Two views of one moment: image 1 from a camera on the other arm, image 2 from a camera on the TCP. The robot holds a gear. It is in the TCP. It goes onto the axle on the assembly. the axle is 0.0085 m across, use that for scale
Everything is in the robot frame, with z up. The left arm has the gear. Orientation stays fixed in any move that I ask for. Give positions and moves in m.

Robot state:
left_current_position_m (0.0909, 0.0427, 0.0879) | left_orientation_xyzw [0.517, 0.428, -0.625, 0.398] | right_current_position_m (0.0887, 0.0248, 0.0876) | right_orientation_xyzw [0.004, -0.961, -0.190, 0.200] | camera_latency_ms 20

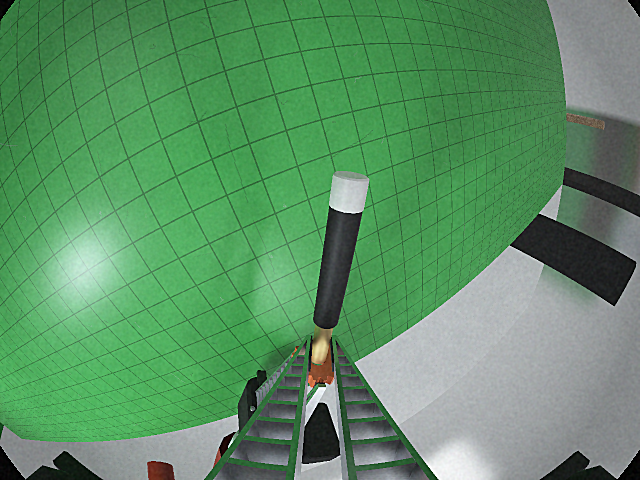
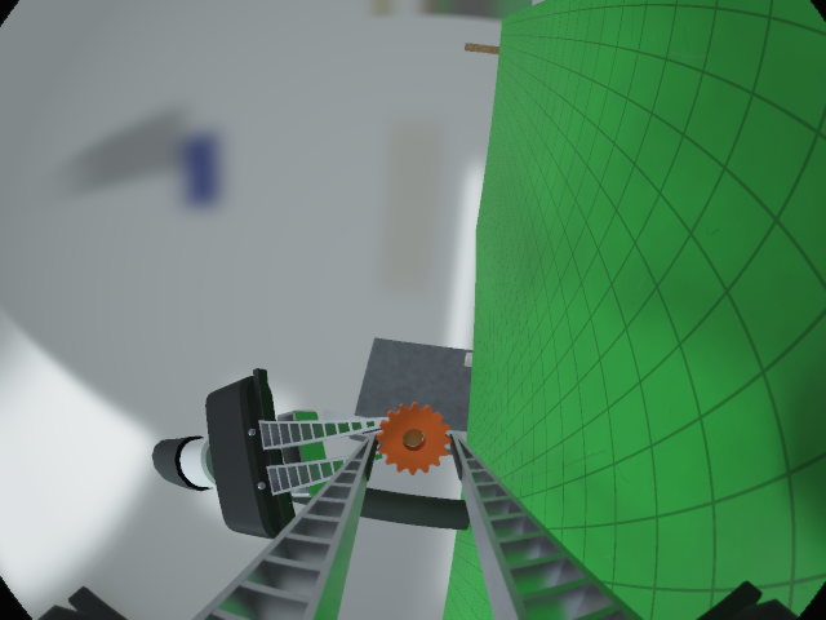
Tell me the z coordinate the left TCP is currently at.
0.0879
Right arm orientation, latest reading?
[0.004, -0.961, -0.190, 0.200]
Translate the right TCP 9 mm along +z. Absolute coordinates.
(0.0887, 0.0248, 0.0966)
